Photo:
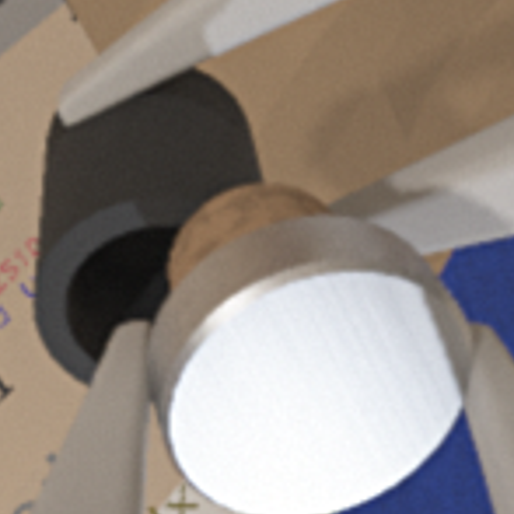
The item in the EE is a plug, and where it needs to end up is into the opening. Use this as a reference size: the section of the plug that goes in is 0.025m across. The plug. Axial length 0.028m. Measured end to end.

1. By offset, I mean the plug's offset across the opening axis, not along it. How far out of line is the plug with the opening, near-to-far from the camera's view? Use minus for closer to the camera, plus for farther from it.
-6.3 mm

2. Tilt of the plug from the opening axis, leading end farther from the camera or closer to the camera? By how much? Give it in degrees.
1° farther

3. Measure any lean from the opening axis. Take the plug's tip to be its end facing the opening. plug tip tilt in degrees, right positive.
-8

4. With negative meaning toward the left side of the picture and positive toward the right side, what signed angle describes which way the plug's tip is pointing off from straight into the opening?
-8°

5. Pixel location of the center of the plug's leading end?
(256, 261)

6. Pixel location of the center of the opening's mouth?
(162, 307)

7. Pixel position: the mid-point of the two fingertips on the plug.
(303, 341)

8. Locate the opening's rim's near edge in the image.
(148, 226)

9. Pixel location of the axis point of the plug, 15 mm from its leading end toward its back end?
(289, 329)

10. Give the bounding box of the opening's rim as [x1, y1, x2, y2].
[64, 225, 259, 380]

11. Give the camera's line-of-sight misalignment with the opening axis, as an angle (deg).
37

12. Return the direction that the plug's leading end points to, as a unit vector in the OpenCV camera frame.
[-0.23, -0.53, 0.81]

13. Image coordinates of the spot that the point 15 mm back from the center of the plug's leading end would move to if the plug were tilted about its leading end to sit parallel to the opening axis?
(272, 334)

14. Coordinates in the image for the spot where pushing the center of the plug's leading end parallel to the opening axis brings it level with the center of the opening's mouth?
(255, 254)
